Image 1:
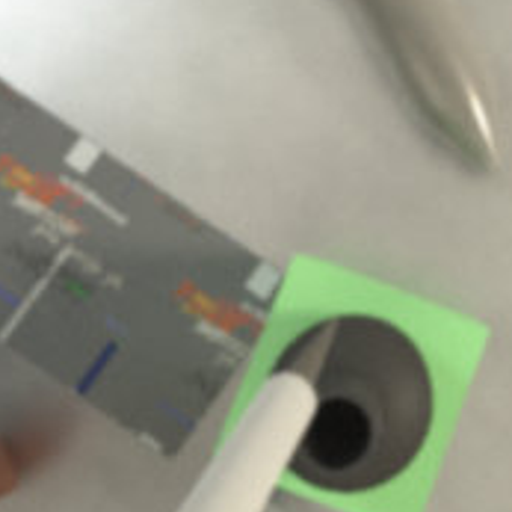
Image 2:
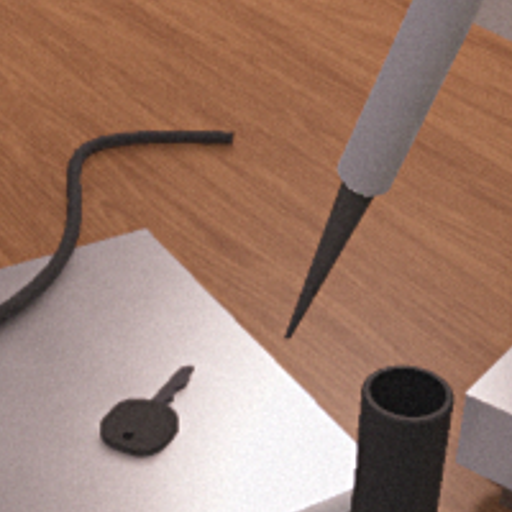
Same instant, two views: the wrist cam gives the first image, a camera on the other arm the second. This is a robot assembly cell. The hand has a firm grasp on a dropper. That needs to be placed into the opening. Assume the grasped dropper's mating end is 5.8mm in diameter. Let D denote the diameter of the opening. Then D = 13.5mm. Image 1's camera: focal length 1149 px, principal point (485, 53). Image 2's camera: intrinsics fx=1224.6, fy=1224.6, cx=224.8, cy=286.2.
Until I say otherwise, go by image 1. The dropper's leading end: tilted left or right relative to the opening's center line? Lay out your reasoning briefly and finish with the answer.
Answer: Leading end at (335, 320)
50 mm back along its center line: (264, 437)
If it were straight, that would be at (314, 334)
The difference has a component of 48.5 px left
At about 7.09 px/mm, that's 48.5 / 7.09 = 6.8 mm
Its tail end leans asin(6.8 / 50) = 8° that way, so its leading end points right
Final answer: Right
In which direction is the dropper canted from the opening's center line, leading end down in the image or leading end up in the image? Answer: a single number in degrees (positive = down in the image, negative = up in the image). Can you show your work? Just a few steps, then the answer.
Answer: Leading end at (335, 320)
50 mm back along its center line: (264, 437)
If it were straight, that would be at (314, 334)
The difference has a component of 104.5 px down in the image
At about 7.28 px/mm, that's 104.5 / 7.28 = 14.4 mm
Its tail end leans asin(14.4 / 50) = 17° that way, so its leading end points up in the image
Final answer: -17
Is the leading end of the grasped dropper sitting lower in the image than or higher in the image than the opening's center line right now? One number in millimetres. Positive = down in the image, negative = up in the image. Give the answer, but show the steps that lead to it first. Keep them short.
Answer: Leading end at (335, 320), opening at (336, 433)
Gap along the axis ≈ 10.0 mm
Pushed straight in, it lands at (338, 317)
Its miss has a component of 115.6 px up in the image
Scale that way ≈ 5.39 px/mm
Offset = 115.6 / 5.39 = 21.4 mm
Final answer: -21.4
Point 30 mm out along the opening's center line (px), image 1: (326, 458)
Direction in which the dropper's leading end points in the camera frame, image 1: [0.07, -0.10, 0.99]
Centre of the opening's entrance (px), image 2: (407, 391)
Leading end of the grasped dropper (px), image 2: (287, 337)
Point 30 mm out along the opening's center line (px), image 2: (425, 246)
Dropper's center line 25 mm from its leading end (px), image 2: (337, 232)
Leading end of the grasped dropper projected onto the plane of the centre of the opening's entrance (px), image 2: (285, 382)
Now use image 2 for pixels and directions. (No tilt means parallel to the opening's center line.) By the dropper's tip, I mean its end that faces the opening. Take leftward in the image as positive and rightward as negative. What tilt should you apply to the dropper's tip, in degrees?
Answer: -17°
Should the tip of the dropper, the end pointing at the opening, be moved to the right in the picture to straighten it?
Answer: Yes
